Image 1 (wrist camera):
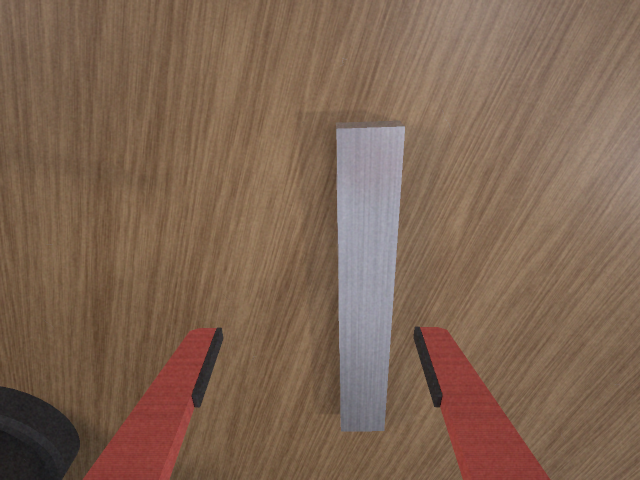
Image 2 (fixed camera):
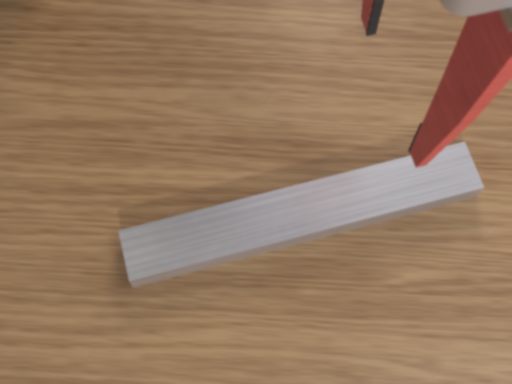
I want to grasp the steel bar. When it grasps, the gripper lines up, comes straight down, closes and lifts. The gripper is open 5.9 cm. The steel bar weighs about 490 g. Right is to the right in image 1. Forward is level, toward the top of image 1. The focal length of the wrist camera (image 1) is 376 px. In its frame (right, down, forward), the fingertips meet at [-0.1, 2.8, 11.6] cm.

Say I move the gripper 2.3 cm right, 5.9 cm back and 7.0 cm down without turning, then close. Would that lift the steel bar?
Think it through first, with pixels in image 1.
Open fingertips: [307, 328] and [416, 327]
Their height above the table: 0.5 cm
Way in: clear.
The fingers overlap it by 0.8 cm from their tips.
Width at the pads: 2.6 cm
Once gripped, the pads press on it head-on.
Weight: about 490 g
Center of mass: [364, 306], 1.6 cm horizontally from the middle of where it's gripped
The pads can hold that.
Answer: Yes

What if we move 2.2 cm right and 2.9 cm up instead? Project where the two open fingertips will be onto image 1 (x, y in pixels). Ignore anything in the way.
[285, 413] and [531, 413]

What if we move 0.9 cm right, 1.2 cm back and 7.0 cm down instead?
[277, 254] and [398, 253]

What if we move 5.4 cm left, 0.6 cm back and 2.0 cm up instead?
[10, 400] and [227, 399]

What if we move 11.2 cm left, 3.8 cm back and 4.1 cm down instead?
[9, 332] and [138, 331]

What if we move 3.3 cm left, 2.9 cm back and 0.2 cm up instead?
[135, 400] and [307, 400]

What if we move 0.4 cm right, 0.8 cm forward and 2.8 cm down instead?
[248, 263] and [410, 262]

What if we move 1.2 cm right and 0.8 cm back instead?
[263, 351] and [449, 350]
